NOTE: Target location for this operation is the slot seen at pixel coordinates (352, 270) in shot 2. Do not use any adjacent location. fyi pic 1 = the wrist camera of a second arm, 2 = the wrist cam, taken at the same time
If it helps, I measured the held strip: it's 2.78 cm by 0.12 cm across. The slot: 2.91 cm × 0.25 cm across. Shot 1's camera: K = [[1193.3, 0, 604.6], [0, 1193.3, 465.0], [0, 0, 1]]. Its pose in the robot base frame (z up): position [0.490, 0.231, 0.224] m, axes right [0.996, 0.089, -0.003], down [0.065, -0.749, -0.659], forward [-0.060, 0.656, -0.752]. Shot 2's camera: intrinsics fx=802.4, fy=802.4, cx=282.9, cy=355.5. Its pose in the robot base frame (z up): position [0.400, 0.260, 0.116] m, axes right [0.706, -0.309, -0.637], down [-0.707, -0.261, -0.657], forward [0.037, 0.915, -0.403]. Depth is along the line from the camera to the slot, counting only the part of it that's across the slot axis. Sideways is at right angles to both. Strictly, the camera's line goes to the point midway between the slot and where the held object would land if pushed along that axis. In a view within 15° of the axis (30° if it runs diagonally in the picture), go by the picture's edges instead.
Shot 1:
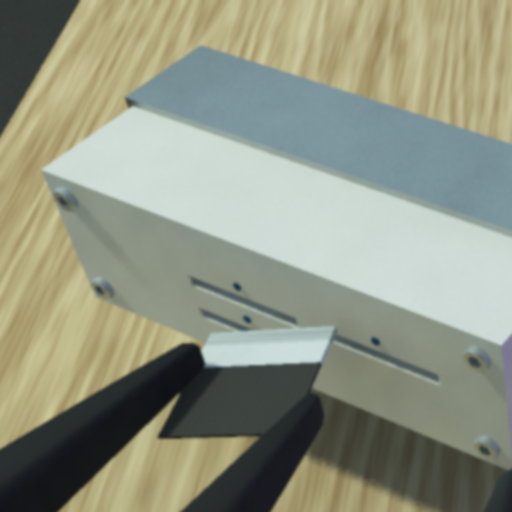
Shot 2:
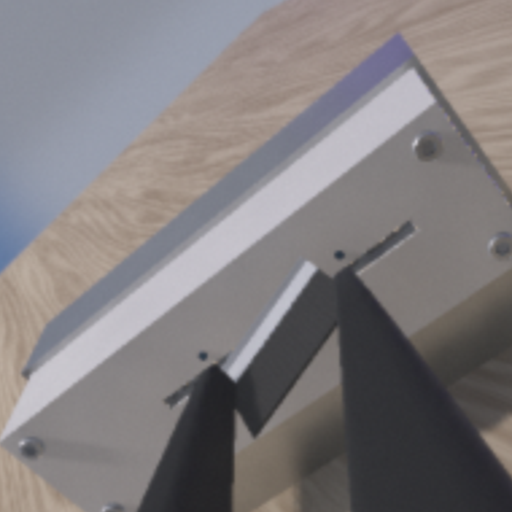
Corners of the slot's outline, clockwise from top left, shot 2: (291, 307), (409, 221), (417, 230), (299, 316)
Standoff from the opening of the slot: 10.3 mm
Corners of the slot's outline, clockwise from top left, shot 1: (321, 329), (437, 375), (438, 384), (323, 337)
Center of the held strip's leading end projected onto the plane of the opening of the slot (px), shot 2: (261, 293)
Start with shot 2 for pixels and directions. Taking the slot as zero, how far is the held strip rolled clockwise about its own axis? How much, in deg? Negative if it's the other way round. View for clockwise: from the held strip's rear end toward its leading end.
-12
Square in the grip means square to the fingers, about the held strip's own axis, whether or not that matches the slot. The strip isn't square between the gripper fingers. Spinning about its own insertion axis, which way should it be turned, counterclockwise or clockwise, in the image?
clockwise
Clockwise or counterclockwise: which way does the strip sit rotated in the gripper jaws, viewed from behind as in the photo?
Counterclockwise
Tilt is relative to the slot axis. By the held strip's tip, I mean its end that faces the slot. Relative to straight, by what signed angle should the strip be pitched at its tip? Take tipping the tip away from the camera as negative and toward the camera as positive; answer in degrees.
+11°
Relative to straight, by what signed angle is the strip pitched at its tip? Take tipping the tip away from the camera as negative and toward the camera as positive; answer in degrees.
-11°
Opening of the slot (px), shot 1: (379, 356)
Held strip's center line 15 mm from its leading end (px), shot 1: (247, 385)
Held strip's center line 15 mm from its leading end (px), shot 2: (281, 341)
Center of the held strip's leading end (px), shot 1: (273, 331)
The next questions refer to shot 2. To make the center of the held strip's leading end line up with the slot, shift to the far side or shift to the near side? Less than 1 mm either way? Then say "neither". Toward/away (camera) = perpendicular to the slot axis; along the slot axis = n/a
Near side
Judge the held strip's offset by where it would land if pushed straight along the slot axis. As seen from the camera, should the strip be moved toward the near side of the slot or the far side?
near
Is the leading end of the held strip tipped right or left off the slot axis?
Left
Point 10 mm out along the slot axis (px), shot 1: (350, 386)
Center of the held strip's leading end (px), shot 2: (260, 317)
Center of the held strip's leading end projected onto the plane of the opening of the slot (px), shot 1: (305, 301)
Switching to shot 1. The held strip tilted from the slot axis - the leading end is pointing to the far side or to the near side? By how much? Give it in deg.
12° to the far side
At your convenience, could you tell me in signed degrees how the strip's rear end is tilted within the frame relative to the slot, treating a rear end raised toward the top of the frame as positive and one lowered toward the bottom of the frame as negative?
-16°
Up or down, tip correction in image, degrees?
Down 16°
